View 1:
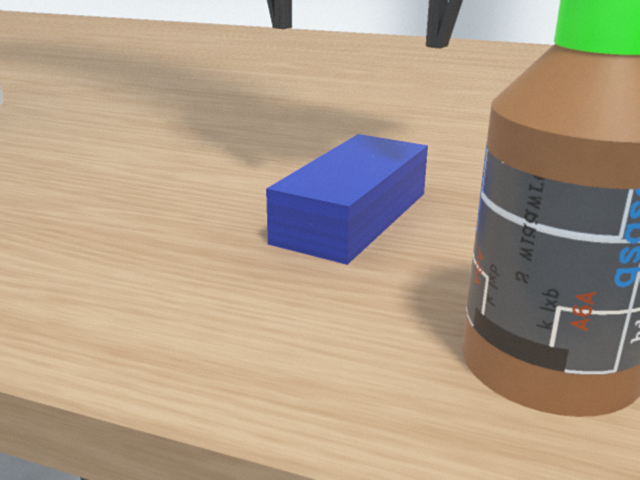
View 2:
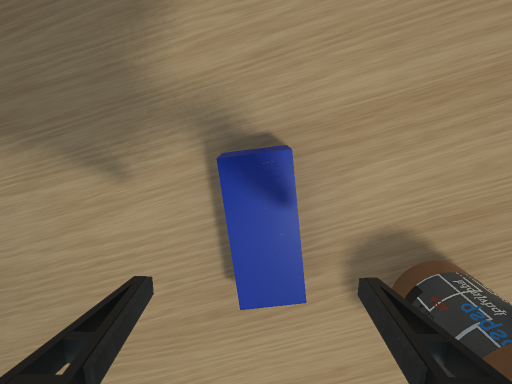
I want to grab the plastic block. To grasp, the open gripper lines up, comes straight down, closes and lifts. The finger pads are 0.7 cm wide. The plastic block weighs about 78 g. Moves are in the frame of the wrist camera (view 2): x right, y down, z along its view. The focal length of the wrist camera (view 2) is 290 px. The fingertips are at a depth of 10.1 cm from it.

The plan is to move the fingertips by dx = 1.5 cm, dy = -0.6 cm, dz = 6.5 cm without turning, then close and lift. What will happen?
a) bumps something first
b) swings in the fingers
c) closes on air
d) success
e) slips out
d

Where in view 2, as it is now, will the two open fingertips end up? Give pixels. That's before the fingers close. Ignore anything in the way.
(219, 238) and (343, 239)

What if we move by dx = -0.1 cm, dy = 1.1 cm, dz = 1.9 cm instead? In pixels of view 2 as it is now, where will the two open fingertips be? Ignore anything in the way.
(167, 296) and (339, 297)

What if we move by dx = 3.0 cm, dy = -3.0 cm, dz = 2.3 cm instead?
(241, 198) and (408, 199)

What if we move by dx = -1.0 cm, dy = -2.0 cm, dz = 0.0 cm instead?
(124, 226) and (329, 227)

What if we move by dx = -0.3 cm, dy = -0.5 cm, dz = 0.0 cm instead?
(144, 271) and (348, 272)
